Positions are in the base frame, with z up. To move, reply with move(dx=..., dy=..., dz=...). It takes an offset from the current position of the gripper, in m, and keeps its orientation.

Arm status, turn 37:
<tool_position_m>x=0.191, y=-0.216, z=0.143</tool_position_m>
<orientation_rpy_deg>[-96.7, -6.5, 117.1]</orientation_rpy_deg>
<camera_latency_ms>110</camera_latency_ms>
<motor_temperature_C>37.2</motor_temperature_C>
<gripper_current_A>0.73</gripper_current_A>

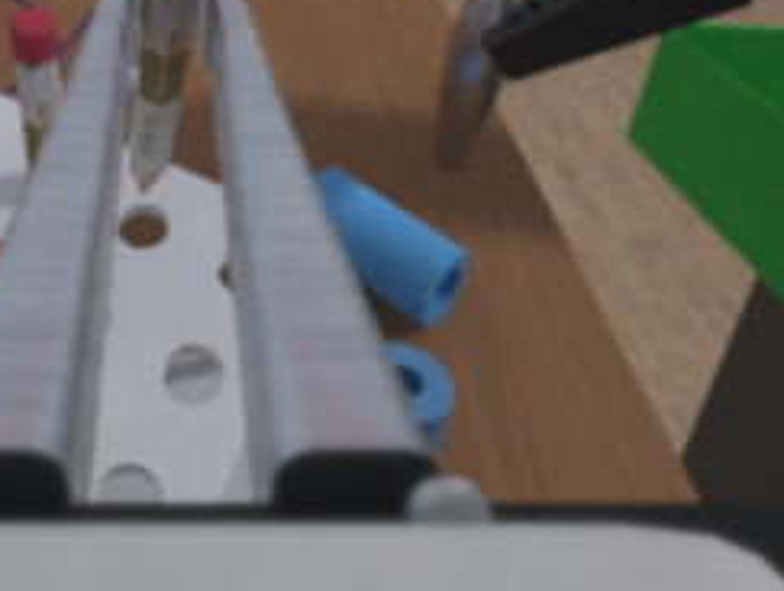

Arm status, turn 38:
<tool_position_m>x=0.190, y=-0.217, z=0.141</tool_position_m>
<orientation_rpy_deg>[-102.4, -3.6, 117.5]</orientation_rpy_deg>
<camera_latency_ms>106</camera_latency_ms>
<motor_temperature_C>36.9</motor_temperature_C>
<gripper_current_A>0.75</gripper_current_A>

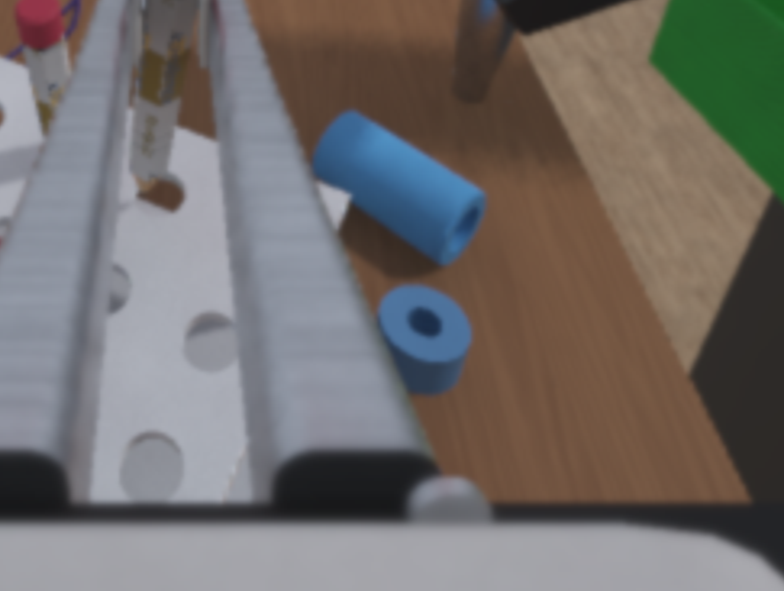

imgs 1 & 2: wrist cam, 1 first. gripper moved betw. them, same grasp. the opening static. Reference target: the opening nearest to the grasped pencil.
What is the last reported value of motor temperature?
36.9 C
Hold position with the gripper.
move(dx=0.000, dy=0.000, dz=0.000)
